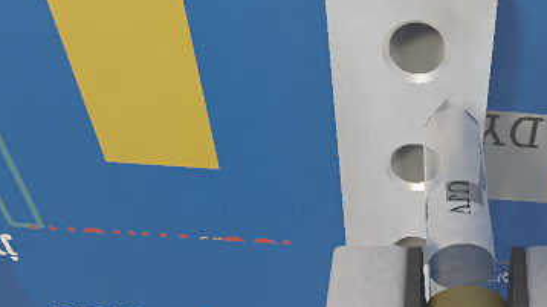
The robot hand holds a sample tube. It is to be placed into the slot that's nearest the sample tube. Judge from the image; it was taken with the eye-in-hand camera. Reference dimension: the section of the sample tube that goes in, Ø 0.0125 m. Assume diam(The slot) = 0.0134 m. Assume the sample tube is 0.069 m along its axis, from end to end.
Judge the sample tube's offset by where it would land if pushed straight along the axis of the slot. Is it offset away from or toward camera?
Away
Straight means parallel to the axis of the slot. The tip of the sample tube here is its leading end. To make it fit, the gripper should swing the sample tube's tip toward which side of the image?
Right
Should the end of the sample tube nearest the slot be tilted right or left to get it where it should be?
right
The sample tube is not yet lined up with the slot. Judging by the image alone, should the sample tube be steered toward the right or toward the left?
Toward the left
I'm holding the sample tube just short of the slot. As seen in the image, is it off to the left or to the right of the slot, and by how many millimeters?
To the right, 8 mm
